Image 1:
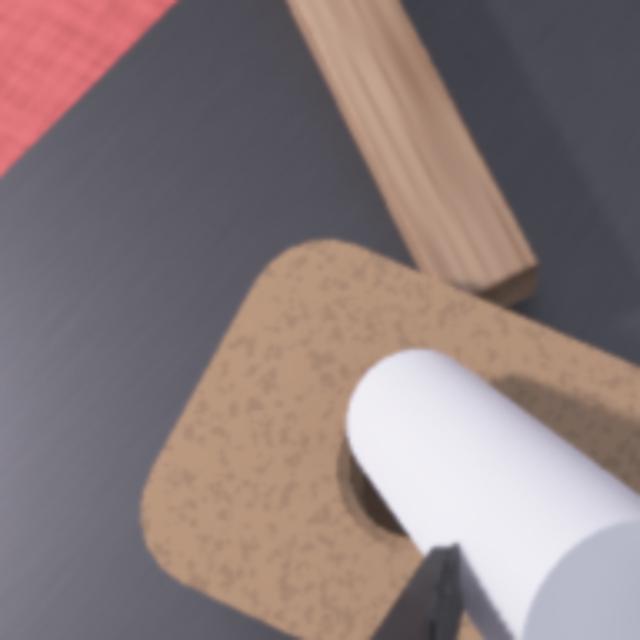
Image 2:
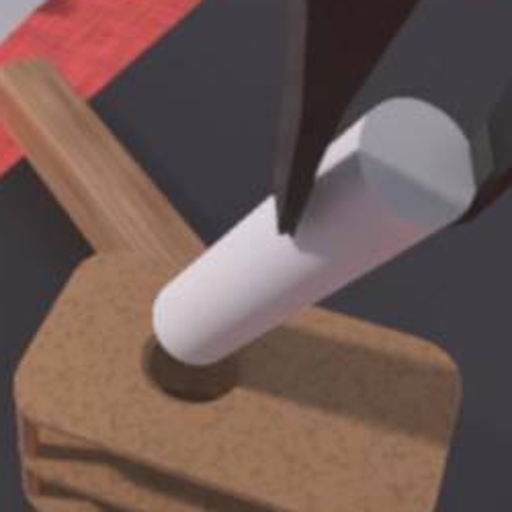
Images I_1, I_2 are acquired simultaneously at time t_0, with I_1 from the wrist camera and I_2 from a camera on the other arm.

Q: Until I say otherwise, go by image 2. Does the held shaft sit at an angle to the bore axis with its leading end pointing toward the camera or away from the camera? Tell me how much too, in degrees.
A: away, 20°
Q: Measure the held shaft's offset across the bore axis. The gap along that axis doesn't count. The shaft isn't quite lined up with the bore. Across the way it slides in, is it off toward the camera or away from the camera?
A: away
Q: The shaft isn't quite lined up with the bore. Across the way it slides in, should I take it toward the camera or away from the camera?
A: toward
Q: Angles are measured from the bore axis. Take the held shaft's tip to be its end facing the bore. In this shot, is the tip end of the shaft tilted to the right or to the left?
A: It's tilted to the left.
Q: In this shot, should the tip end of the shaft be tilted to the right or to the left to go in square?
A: It should be tilted to the right.
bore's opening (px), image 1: (418, 463)
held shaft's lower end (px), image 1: (415, 417)
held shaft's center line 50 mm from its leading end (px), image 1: (507, 511)
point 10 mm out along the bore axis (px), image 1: (415, 454)
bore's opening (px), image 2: (195, 362)
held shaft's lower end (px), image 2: (195, 321)
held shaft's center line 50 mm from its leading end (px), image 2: (296, 248)
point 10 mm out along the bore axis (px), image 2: (199, 336)
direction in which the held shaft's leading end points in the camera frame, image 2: [-0.31, 0.22, 0.93]
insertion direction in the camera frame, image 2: [-0.01, 0.60, 0.80]
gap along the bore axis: 8.6 mm
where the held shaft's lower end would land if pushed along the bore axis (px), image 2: (192, 343)
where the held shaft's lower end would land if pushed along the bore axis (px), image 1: (418, 426)
